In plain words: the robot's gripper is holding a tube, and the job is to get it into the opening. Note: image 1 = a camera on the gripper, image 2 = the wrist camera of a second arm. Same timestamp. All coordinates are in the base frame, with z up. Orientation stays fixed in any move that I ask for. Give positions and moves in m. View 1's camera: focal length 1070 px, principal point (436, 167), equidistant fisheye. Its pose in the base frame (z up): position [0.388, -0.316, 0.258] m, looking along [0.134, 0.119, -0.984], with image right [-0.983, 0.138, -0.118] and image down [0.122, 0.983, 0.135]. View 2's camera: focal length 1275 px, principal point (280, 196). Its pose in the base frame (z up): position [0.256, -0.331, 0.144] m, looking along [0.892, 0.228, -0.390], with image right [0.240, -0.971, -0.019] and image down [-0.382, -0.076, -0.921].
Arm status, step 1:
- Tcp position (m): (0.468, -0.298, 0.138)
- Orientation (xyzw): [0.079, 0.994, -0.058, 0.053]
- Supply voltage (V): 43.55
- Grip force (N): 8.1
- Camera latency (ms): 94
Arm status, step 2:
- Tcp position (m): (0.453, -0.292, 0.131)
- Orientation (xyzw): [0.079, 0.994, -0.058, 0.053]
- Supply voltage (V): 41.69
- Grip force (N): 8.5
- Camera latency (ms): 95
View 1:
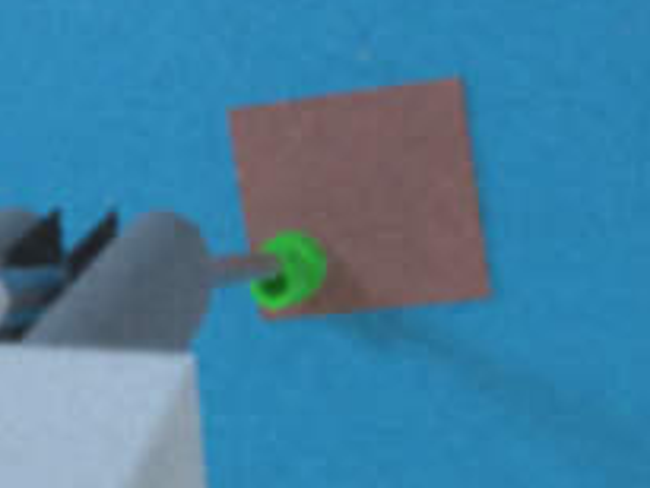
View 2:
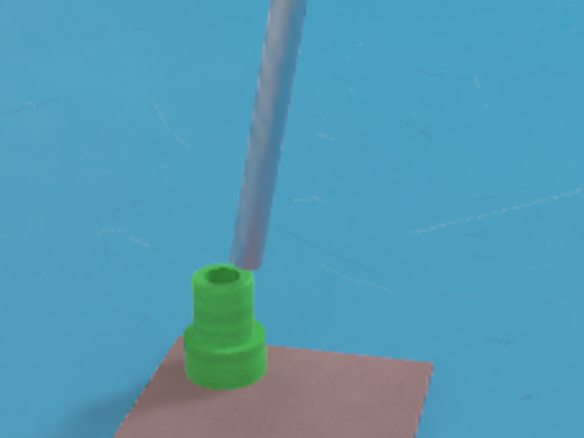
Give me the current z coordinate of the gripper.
0.131 m

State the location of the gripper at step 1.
(0.468, -0.298, 0.138)

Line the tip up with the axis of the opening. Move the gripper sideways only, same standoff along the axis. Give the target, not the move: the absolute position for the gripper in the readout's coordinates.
(0.454, -0.287, 0.131)
